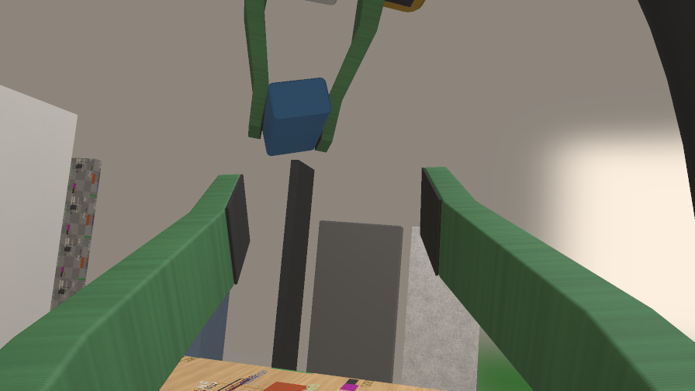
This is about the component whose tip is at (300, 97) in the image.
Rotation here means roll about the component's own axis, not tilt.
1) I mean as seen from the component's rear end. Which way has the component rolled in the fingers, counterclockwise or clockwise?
Clockwise
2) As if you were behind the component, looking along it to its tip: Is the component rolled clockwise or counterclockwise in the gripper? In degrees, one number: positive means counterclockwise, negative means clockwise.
-20
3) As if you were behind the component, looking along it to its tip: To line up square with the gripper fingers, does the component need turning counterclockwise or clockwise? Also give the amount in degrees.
Counterclockwise, 20°
